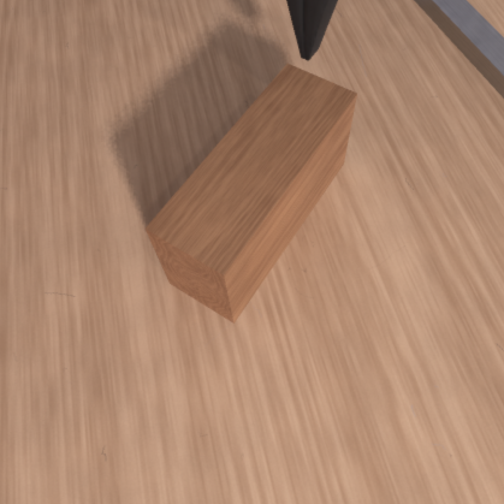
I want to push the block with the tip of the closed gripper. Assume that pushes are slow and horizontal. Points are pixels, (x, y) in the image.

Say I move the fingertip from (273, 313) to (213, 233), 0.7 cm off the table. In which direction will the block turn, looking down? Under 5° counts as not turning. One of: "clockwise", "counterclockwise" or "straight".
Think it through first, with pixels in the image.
In the image, it goes mostly up.
The center of mass is at (261, 190). Projected to the push's height, it's at (262, 213).
The push's line passes left of the center of mass.
Pushing up, left of the center of mass, turns it clockwise.
Answer: clockwise
